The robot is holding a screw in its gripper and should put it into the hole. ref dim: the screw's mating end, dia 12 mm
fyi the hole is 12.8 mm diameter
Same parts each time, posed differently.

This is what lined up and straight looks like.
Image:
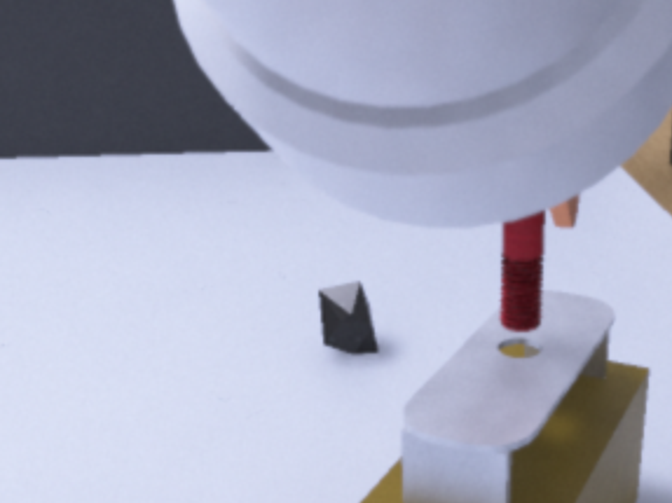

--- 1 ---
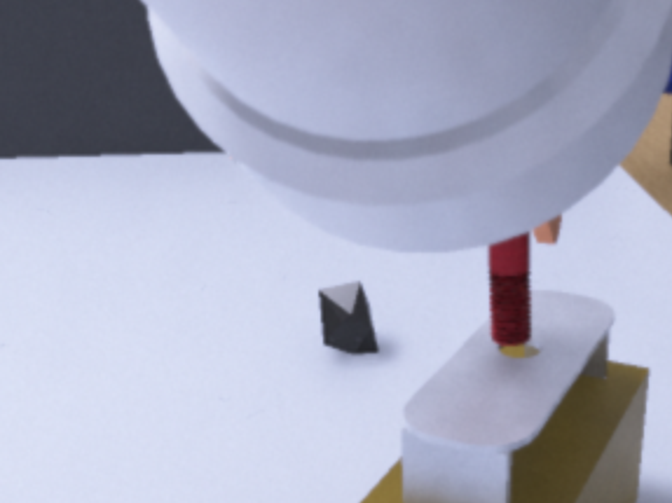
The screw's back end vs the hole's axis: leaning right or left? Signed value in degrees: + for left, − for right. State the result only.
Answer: 3
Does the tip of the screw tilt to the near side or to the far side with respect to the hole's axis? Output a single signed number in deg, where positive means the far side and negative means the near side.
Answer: -1
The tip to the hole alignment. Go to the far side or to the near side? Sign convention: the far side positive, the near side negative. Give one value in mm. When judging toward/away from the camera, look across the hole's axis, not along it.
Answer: -1
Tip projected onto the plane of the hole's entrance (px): (510, 346)

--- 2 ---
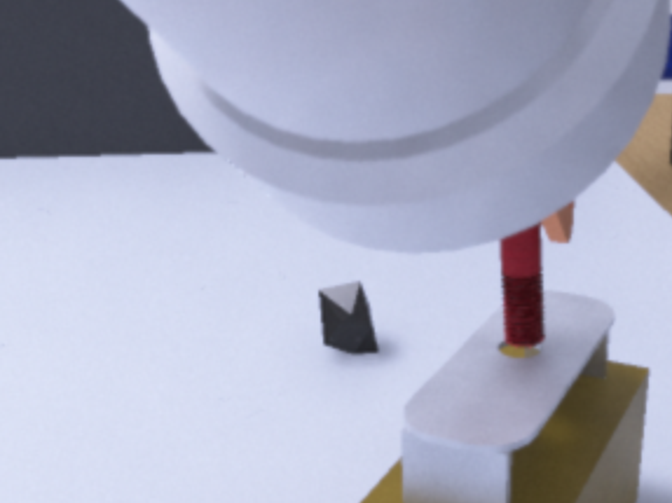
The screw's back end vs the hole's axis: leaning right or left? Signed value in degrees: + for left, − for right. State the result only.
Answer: 4
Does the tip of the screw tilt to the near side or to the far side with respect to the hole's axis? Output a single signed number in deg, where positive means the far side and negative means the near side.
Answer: -1
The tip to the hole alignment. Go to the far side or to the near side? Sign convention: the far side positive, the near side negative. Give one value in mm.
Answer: -2
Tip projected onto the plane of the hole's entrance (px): (524, 345)

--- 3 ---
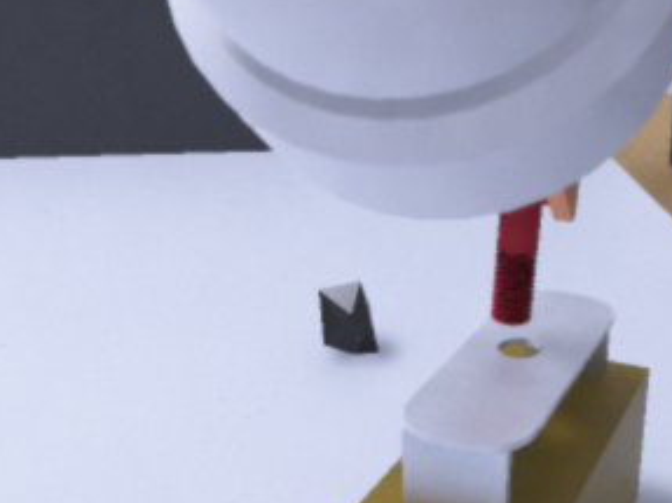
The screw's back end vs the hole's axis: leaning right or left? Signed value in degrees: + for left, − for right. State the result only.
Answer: -3
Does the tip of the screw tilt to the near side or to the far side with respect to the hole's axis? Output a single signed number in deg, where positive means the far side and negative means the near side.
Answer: 0
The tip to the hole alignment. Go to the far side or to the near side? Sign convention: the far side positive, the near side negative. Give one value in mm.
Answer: -2
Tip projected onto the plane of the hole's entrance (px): (510, 344)

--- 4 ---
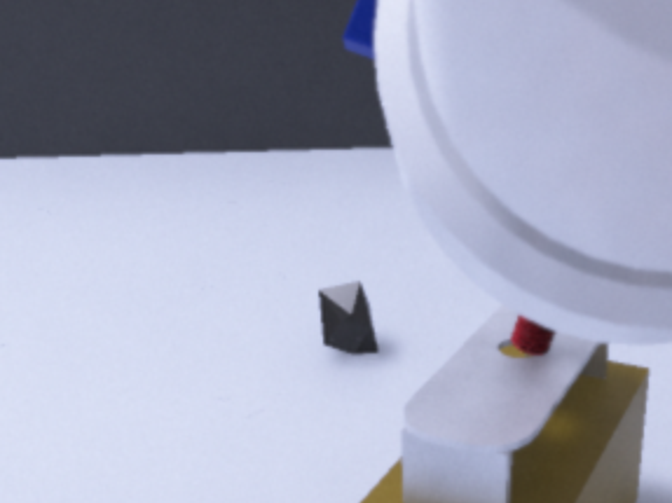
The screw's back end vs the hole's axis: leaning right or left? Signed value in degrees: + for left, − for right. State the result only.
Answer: -16
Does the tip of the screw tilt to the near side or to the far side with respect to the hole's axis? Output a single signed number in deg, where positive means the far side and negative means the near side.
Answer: 6
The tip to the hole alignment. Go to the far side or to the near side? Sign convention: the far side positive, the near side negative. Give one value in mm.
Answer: 1
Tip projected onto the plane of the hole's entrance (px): (529, 349)

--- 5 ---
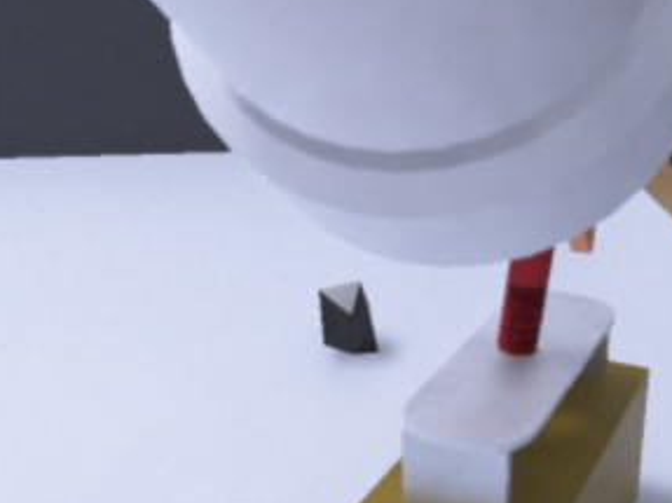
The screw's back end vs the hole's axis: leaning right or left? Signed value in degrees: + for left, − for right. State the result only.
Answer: -7
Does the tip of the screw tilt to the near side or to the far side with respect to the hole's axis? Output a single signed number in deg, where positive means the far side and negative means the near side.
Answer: 2
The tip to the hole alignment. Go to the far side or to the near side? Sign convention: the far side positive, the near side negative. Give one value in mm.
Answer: 4
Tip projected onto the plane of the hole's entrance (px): (516, 354)

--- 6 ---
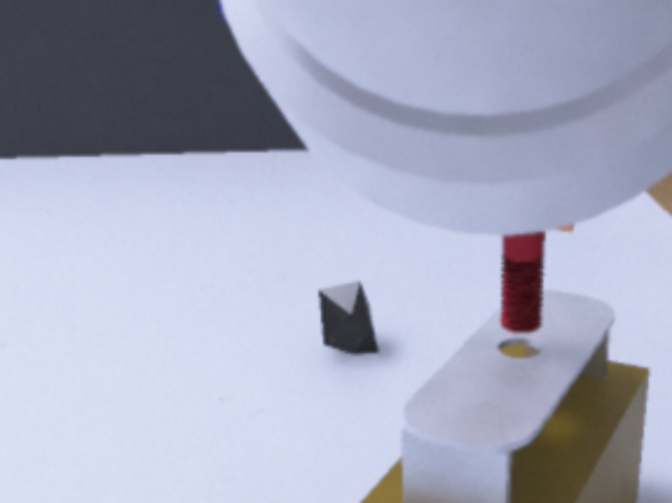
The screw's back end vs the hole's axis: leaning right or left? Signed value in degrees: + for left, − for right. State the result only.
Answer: 0
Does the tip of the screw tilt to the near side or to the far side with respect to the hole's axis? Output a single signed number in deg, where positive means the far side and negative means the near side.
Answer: 0
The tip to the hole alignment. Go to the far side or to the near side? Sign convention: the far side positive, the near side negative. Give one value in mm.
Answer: 2
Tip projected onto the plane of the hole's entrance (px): (520, 350)
